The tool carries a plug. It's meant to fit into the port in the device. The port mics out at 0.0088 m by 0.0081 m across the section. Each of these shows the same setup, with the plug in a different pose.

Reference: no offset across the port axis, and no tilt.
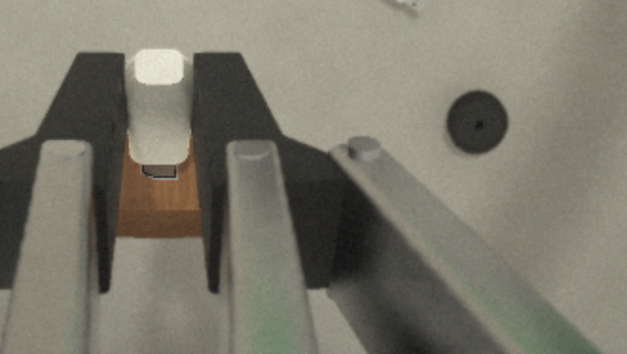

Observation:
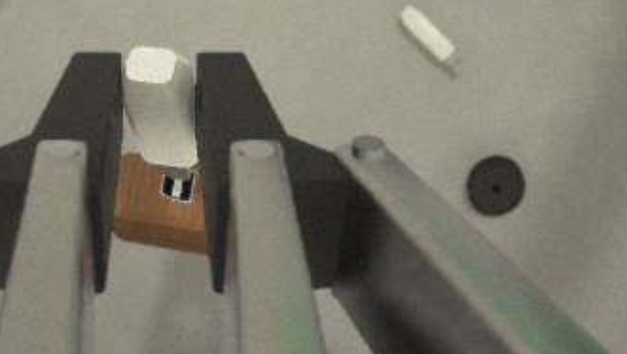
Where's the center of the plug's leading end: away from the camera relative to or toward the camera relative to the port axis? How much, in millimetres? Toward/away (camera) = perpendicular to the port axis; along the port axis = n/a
toward, 3.2 mm
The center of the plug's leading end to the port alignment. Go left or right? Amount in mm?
right, 0.5 mm
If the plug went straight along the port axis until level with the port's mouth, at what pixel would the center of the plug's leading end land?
[175, 195]

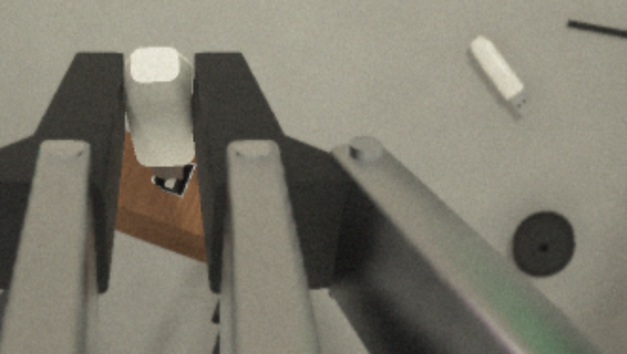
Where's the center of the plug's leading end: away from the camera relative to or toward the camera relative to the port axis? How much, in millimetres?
away, 1.0 mm
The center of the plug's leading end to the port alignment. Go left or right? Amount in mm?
right, 1.1 mm
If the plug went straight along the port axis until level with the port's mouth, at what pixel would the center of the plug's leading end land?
[168, 171]

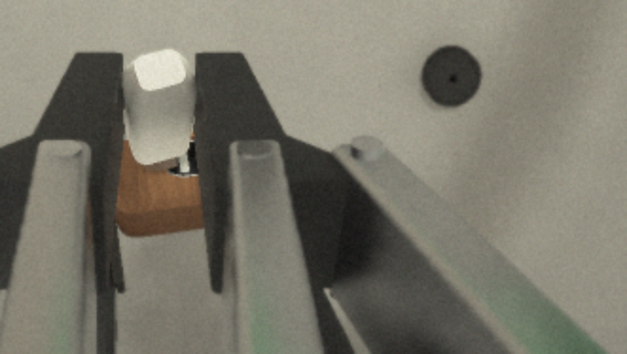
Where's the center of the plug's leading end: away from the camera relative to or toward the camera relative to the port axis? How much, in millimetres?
toward, 1.2 mm
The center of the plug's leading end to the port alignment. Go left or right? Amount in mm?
right, 6.5 mm
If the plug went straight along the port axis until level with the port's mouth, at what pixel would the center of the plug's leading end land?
[157, 162]

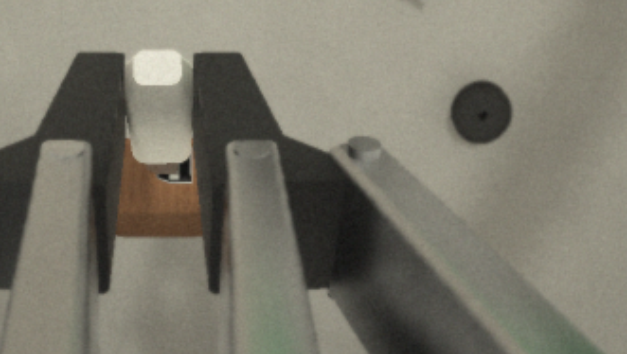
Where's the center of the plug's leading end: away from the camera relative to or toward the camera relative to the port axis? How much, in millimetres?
away, 0.7 mm
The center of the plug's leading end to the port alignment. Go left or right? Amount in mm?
right, 3.0 mm
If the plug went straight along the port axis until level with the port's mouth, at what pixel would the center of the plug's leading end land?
[162, 162]

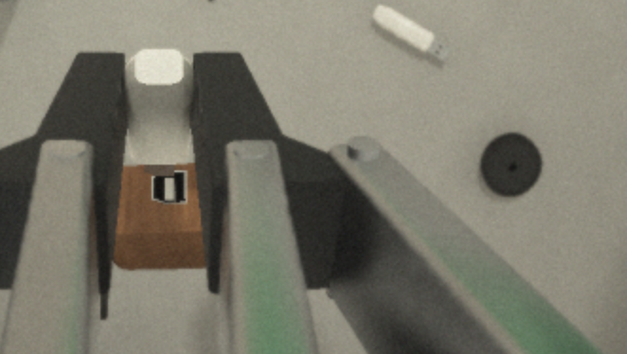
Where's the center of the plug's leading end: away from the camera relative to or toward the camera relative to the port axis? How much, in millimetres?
away, 2.0 mm
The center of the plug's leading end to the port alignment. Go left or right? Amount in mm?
right, 1.3 mm
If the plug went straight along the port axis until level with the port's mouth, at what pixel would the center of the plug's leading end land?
[162, 181]

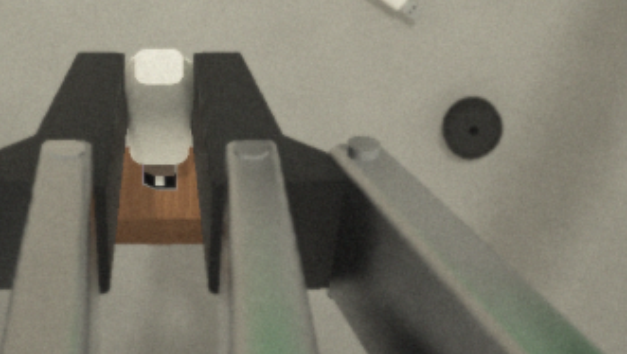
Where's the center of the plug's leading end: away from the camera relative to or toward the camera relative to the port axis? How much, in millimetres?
away, 0.1 mm
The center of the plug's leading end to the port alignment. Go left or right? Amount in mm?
right, 0.1 mm
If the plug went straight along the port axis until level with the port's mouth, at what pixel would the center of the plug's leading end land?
[159, 172]

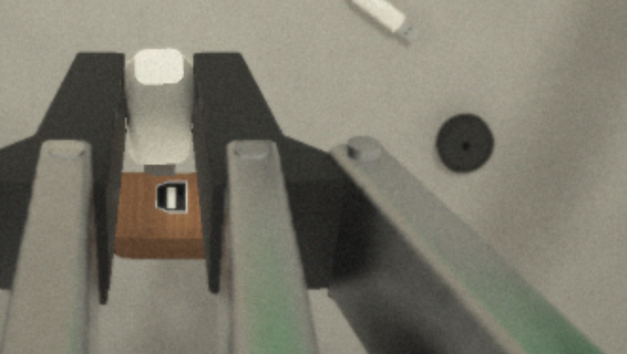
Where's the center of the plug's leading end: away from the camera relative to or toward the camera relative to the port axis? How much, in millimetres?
toward, 0.2 mm
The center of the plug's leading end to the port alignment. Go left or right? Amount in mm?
right, 3.5 mm
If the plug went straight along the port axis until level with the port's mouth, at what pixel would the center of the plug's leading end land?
[159, 197]
